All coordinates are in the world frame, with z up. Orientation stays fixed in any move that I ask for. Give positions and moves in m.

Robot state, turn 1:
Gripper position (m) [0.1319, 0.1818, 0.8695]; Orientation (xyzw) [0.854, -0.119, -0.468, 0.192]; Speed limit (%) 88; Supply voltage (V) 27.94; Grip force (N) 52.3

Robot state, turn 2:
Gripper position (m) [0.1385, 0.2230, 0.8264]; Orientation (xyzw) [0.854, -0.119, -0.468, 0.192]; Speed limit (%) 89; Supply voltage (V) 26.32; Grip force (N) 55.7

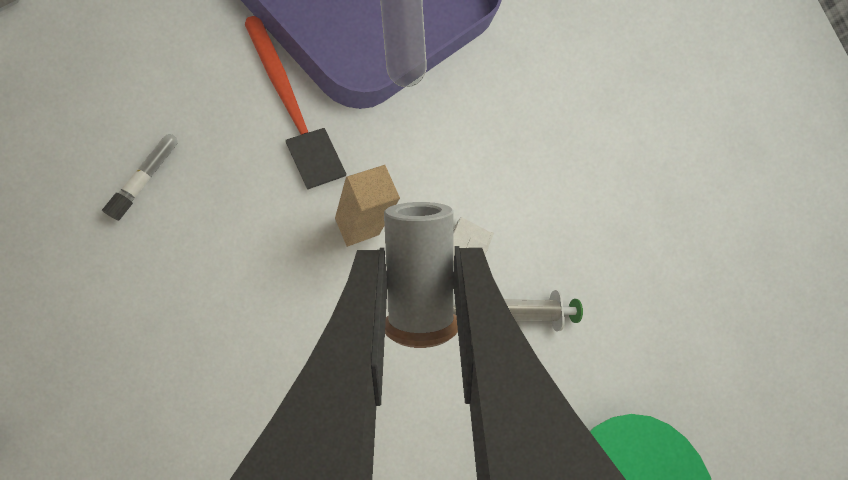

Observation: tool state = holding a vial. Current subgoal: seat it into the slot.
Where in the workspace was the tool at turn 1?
[0.1319, 0.1818, 0.8695]
